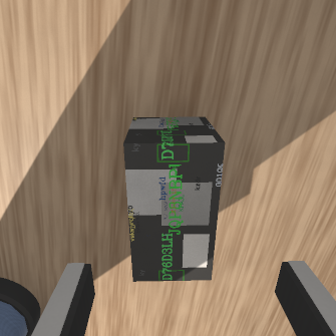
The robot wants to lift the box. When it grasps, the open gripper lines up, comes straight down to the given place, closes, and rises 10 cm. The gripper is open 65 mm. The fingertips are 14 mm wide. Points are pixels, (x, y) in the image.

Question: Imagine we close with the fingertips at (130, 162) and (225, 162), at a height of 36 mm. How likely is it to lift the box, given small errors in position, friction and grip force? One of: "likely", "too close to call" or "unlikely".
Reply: too close to call
